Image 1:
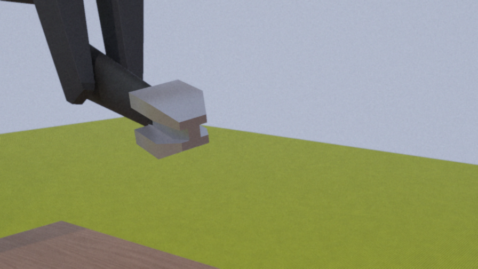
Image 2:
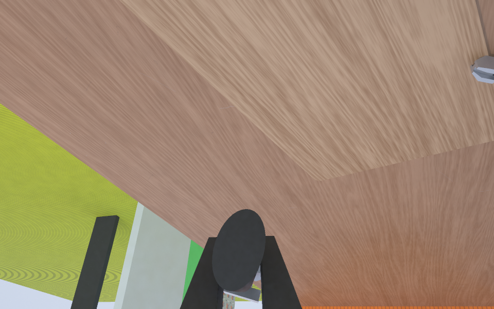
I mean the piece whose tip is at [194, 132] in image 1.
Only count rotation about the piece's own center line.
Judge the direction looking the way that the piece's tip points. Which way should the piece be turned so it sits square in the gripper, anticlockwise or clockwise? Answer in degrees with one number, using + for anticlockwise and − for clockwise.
17

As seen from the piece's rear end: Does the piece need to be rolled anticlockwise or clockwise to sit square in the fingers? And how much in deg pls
Anticlockwise, 17°

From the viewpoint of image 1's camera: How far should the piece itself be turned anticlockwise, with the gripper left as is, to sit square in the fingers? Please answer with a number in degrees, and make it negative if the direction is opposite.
-17

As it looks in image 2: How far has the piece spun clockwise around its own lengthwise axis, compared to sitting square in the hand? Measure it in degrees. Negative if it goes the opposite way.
17
